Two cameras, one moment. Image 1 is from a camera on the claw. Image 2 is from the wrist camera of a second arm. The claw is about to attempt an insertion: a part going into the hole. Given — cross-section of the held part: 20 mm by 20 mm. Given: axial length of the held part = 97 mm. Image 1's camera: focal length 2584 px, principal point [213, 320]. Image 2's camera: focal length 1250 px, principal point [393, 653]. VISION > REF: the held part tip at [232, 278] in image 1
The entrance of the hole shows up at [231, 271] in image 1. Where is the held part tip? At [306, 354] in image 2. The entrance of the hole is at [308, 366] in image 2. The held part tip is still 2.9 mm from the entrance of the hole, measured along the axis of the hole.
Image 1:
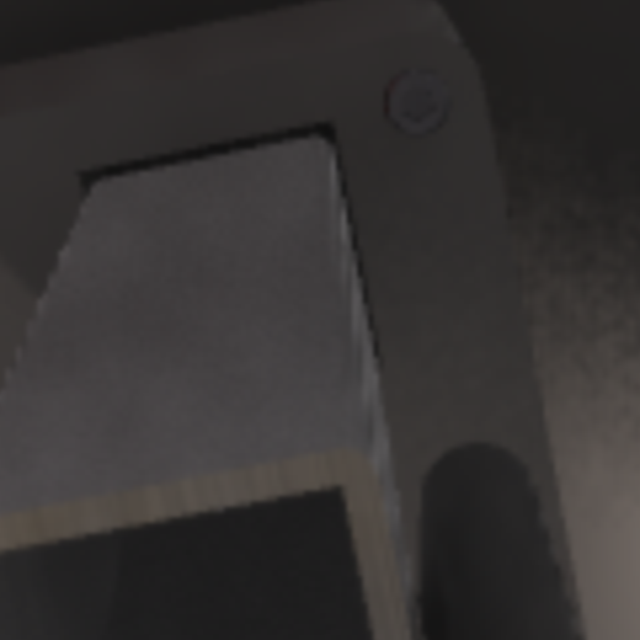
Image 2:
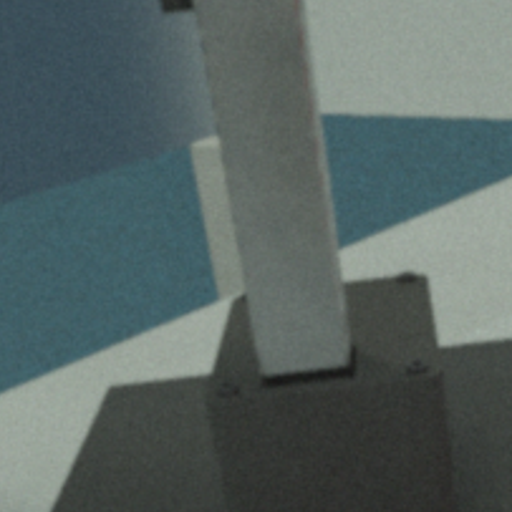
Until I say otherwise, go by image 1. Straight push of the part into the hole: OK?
Yes. It's lined up and straight, so guide it straight in.
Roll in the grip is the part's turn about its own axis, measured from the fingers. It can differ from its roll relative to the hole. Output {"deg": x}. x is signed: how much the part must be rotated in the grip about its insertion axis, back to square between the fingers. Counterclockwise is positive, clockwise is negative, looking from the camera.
{"deg": -12.1}
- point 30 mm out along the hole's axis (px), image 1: [224, 357]
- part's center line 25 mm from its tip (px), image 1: [226, 345]
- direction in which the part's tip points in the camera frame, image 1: [0.03, -0.21, 0.98]
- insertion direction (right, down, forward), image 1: [0.02, -0.22, 0.97]
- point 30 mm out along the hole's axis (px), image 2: [287, 232]
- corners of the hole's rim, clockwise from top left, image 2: [265, 356], [355, 345], [355, 377], [259, 388]
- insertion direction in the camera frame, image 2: [0.11, 0.84, 0.54]
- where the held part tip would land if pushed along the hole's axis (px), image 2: [308, 366]
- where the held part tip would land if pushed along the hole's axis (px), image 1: [233, 270]
